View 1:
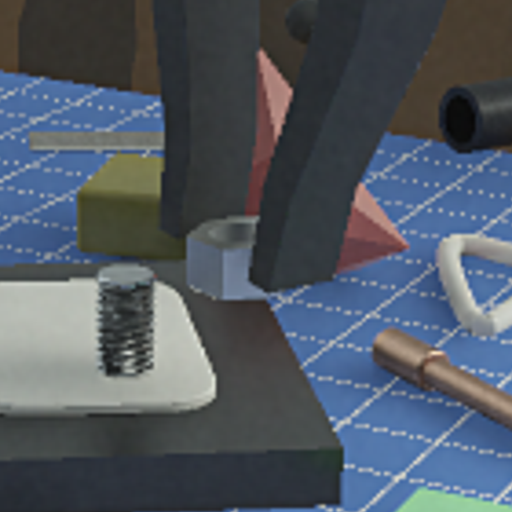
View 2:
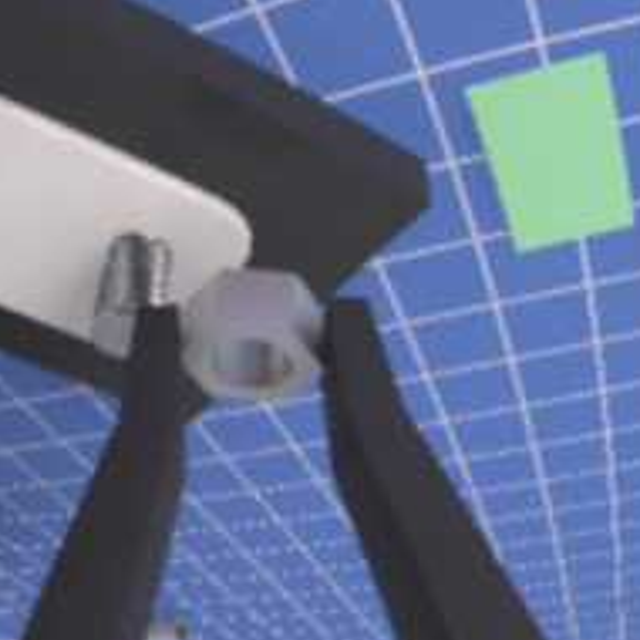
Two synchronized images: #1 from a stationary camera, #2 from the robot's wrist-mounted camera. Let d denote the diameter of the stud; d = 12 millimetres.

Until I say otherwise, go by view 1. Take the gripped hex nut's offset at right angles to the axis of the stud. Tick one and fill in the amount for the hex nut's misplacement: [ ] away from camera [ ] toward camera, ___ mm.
Toward camera, 9.5 mm
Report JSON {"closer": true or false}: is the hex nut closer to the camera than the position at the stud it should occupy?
{"closer": true}
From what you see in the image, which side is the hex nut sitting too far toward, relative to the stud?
The right
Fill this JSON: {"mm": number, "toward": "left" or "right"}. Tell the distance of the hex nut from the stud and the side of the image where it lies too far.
{"mm": 23.0, "toward": "right"}
